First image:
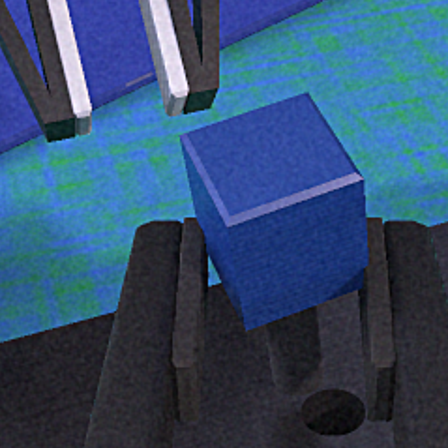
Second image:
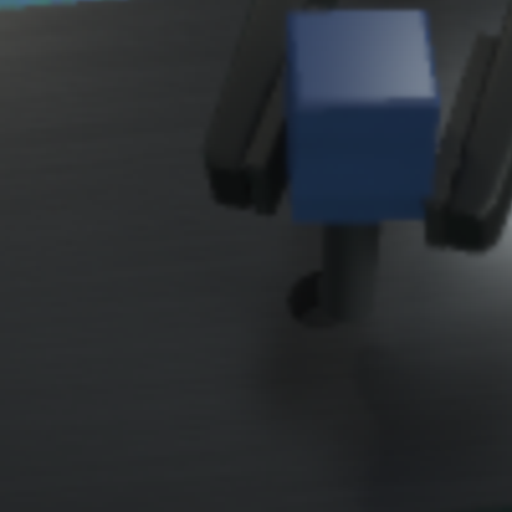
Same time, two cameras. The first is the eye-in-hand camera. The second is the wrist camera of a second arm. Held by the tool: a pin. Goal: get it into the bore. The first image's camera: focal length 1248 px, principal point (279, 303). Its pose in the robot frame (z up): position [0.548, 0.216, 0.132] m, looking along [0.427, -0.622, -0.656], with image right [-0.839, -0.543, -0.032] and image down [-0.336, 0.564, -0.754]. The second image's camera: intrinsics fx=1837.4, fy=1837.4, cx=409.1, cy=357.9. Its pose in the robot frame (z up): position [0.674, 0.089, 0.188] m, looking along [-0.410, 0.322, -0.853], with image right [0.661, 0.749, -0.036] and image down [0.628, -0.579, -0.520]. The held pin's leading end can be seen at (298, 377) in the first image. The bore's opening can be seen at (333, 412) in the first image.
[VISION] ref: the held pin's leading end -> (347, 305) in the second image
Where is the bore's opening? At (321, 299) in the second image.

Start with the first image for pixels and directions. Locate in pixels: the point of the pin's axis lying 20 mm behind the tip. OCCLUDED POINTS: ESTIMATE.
(280, 241)
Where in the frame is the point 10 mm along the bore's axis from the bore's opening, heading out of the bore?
(332, 337)
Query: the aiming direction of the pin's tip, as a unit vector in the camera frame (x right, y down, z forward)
[0.09, 0.63, 0.77]
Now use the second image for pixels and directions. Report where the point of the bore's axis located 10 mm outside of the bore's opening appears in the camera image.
(313, 239)
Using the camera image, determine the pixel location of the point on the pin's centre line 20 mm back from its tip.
(356, 149)
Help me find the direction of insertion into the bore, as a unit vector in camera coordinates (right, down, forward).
[0.04, 0.52, 0.85]
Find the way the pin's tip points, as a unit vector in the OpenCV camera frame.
[-0.07, 0.63, 0.77]
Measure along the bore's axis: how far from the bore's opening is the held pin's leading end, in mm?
3.1 mm
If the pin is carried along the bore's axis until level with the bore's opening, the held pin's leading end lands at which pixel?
(349, 323)
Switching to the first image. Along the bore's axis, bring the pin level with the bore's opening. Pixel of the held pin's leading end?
(299, 399)
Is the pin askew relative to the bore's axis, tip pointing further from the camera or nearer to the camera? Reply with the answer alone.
further
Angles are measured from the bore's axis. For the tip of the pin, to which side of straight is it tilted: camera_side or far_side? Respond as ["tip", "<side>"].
["tip", "far_side"]
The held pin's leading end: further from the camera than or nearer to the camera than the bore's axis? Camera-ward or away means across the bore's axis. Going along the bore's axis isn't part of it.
further
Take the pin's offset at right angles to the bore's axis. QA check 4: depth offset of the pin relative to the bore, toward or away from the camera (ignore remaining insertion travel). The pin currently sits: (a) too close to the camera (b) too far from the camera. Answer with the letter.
b
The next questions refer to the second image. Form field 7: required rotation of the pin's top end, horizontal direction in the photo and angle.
Left, 7°
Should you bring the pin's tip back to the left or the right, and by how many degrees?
The right, 7°
